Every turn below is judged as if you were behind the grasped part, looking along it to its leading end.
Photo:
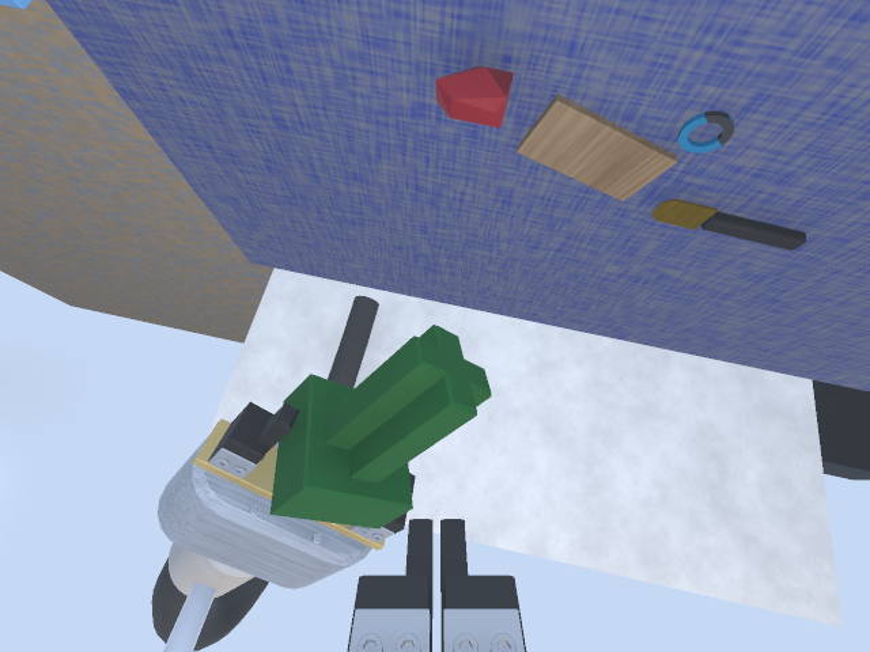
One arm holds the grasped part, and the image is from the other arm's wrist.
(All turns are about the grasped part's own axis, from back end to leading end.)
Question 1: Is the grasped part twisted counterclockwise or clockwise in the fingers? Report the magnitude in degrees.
Clockwise, 16.6°
